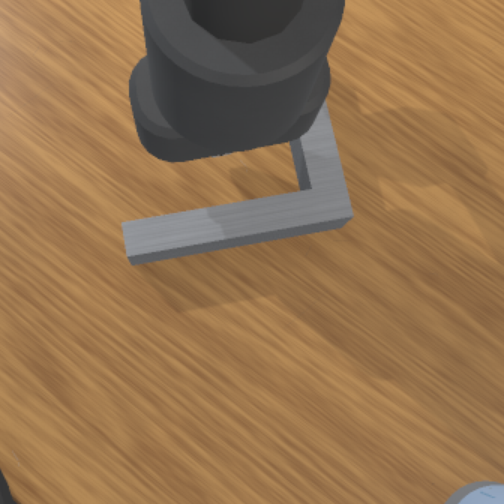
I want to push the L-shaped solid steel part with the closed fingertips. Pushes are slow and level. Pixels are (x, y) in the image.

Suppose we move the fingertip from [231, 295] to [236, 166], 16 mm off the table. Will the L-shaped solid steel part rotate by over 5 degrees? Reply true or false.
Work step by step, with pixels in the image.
In the image, it goes mostly up.
The center of mass is at [266, 180].
The push's line passes left of the center of mass.
Pushing up, left of the center of mass, turns it clockwise.
Answer: true
